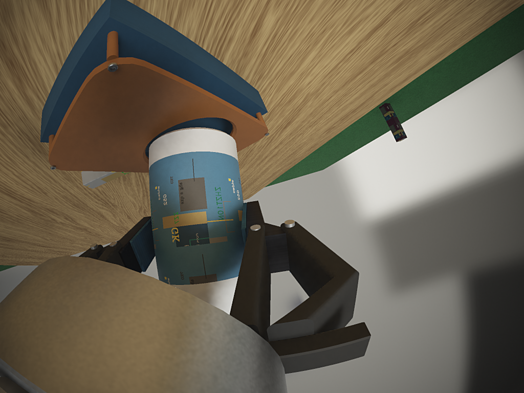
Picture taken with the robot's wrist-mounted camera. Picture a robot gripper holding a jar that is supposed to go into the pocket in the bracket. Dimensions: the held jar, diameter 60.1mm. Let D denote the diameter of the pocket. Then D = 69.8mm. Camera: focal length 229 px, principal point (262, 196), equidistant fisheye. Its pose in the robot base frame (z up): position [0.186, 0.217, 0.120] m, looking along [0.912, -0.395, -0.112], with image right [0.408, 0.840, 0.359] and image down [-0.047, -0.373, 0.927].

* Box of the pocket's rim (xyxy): [145, 119, 234, 166]
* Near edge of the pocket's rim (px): (184, 123)

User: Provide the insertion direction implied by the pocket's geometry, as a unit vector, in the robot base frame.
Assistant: [0.00, 0.00, -1.00]

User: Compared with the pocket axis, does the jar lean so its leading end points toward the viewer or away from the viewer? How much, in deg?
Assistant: 0°
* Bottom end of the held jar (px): (192, 146)

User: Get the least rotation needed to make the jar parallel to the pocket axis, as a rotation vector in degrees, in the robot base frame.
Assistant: [-10, 8, 0]

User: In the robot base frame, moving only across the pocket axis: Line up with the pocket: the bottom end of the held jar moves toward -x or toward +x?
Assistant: +x

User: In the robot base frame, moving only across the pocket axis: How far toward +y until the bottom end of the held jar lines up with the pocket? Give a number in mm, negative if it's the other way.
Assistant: -8.9
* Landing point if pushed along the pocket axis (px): (189, 137)
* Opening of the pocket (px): (190, 145)
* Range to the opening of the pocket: 17.6 cm

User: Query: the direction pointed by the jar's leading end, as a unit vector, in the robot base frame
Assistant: [0.13, 0.18, -0.97]

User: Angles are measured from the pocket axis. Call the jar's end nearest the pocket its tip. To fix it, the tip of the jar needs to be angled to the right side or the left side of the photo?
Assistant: It needs to be angled to the left side.

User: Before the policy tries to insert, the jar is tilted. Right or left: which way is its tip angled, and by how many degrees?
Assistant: Right, 13 degrees
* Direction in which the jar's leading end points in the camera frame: [-0.14, -0.98, 0.16]
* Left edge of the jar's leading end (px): (153, 151)

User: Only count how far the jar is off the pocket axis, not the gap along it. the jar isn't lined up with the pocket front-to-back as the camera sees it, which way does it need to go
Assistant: back, away from the camera

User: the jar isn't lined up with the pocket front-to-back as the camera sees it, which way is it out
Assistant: forward, toward the camera
